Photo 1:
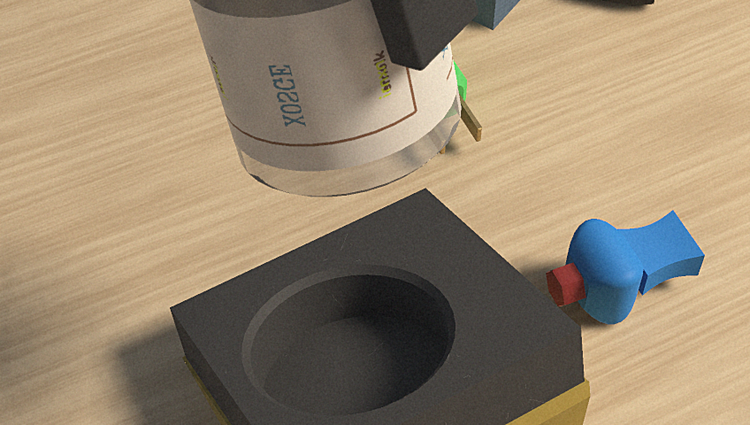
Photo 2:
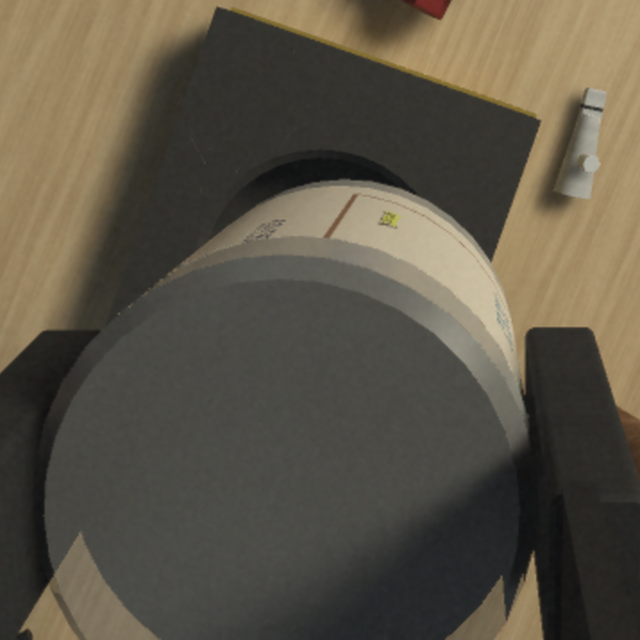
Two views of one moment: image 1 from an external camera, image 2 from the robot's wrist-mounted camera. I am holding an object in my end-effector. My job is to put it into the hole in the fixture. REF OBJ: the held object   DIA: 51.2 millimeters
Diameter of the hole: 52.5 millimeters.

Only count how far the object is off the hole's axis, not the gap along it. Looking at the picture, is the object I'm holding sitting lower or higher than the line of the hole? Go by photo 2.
higher
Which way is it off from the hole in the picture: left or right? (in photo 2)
Right
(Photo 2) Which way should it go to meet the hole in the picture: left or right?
Left
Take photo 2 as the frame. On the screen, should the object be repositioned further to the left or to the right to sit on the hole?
It should be repositioned further to the left.
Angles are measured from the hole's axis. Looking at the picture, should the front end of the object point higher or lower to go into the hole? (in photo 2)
lower
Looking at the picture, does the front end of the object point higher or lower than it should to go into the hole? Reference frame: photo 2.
higher
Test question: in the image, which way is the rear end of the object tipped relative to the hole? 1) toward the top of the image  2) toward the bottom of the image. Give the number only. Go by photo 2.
2
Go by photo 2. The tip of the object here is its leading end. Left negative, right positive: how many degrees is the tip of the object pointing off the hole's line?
2°
